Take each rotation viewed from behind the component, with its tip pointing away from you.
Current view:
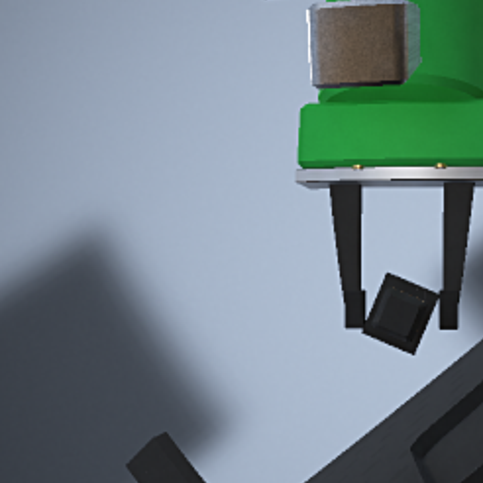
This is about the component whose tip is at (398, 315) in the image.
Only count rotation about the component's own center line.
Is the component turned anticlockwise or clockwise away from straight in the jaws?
anticlockwise
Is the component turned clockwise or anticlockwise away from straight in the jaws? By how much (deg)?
anticlockwise, 23°
